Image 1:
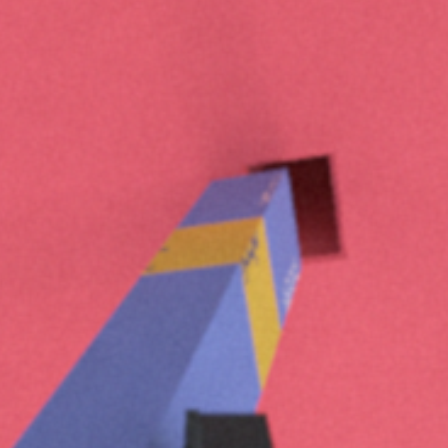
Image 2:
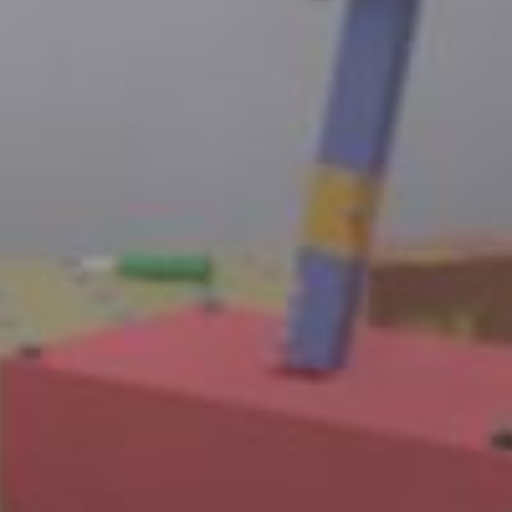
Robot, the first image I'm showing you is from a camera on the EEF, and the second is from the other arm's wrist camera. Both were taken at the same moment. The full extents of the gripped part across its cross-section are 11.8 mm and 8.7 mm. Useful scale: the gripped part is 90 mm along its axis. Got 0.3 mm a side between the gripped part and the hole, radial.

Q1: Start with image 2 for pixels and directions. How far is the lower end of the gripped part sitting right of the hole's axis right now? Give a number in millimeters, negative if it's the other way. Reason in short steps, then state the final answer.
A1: Leading end at (311, 361), hole at (301, 372)
Gap along the axis ≈ 1.4 mm
Pushed straight in, it lands at (311, 368)
Its miss has a component of 10.0 px right
Scale that way ≈ 4.87 px/mm
Offset = 10.0 / 4.87 = 2.1 mm
So: 2.1
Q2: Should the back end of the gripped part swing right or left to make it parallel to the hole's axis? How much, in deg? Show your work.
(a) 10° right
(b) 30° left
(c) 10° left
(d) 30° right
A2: Leading end at (311, 361)
50 mm back along its center line: (359, 124)
If it were straight, that would be at (315, 120)
The difference has a component of 43.9 px right
At about 4.96 px/mm, that's 43.9 / 4.96 = 8.9 mm
Its back end leans asin(8.9 / 50) = 10° that way, so its leading end points left
So: c
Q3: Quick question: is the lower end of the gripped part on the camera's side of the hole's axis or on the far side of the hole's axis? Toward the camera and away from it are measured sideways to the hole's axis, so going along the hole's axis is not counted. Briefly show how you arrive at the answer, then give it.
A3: Image 2: leading end at (311, 361), hole at (301, 372)
Image 1: leading end at (256, 223), hole at (294, 212)
Let g be the gap along the axis, d the offset away from image 2's camera, and s the offset to the right in image 2
s ≈ 2.1 mm
In image 2 it looks 2.2 mm out along the axis: 0.97 g + 0.24 d = 2.2
In image 1 it looks -4.3 mm across the axis (right is positive): -0.81 d - 0.59 s = -4.3
Solving: g = 1.3 mm, d = 3.8 mm
So: far side
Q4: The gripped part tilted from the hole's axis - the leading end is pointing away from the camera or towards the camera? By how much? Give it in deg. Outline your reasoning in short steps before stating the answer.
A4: If it were straight, the gripped part would be seen about 77° from end-on
It's seen about 77° from end-on
Its back end leans 77 - 77 = 0°
So: 0°
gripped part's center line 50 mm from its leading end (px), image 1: (182, 371)
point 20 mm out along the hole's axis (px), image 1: (297, 283)
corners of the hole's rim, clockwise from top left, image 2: (263, 372), (287, 363), (339, 372), (315, 381)
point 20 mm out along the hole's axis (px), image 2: (302, 275)
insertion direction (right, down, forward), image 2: [-0.01, 0.99, 0.12]
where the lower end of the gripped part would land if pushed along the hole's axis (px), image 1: (256, 219)
